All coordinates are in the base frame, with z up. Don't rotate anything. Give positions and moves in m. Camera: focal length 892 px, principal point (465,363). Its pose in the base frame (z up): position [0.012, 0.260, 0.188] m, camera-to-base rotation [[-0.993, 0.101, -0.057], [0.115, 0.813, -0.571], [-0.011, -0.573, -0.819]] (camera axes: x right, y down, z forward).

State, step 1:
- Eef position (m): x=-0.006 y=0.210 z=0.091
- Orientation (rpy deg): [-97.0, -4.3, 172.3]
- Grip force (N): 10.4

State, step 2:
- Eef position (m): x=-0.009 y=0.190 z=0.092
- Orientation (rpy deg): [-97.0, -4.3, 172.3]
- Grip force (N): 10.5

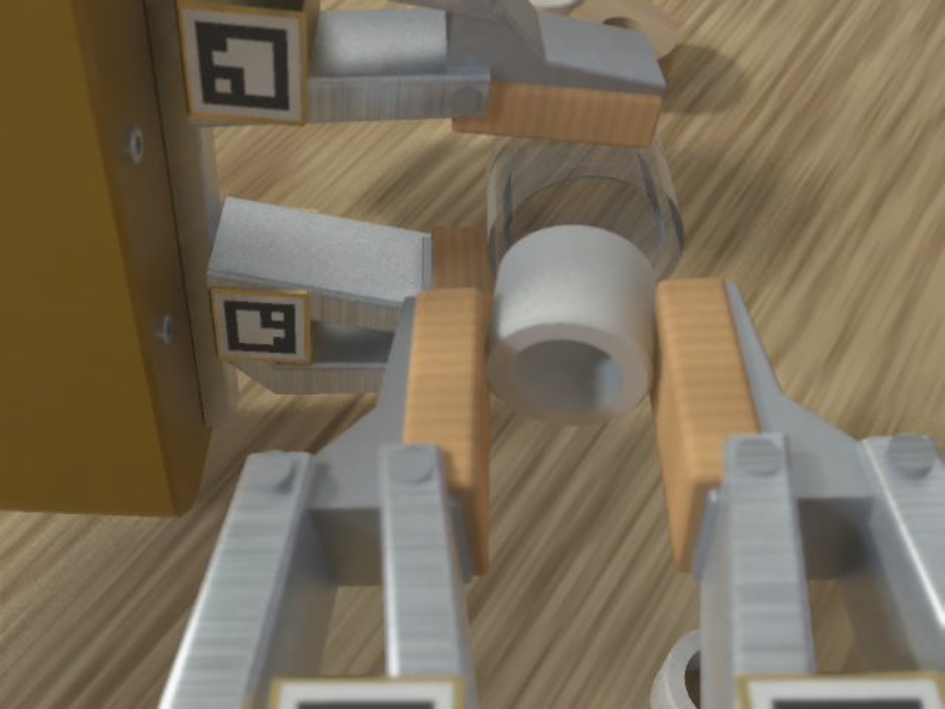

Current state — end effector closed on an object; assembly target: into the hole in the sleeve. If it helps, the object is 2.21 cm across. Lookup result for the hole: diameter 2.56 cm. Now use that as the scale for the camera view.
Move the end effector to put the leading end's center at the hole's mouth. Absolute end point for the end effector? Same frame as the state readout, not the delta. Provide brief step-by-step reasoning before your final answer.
Now at x=-0.009 y=0.190 z=0.092
Move by x=-0.005 y=-0.015 z=-0.010
x: -0.009 - 0.005 = -0.014
y: 0.190 - 0.015 = 0.175
z: 0.092 - 0.010 = 0.082
Answer: x=-0.014 y=0.175 z=0.082

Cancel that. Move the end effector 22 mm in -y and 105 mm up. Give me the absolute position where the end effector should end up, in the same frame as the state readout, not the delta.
x=-0.009 y=0.168 z=0.197
